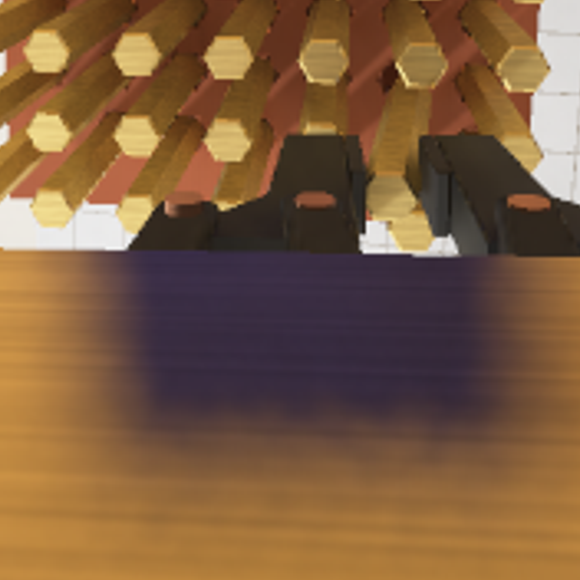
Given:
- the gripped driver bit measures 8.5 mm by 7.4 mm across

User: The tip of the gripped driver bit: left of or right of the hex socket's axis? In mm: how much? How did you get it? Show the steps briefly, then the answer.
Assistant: Tip at [409, 94], hex socket at [401, 80]
Gap along the axis ≈ 14.2 mm
Pushed straight in, it lands at [405, 77]
Its miss has a component of 3.8 px right
Scale that way ≈ 4.74 px/mm
Offset = 3.8 / 4.74 = 0.8 mm
Final answer: Right, 0.8 mm
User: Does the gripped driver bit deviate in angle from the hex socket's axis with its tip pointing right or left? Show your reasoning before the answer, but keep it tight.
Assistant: Tip at [409, 94]
50 mm back along its center line: [392, 178]
If it were straight, that would be at [431, 180]
The difference has a component of 38.8 px left
At about 6.94 px/mm, that's 38.8 / 6.94 = 5.6 mm
Its rear end leans asin(5.6 / 50) = 6° that way, so its tip points right
Final answer: Right
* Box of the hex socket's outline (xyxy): [380, 62, 422, 99]
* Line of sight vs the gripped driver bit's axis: 15 degrees
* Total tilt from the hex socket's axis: 6 degrees
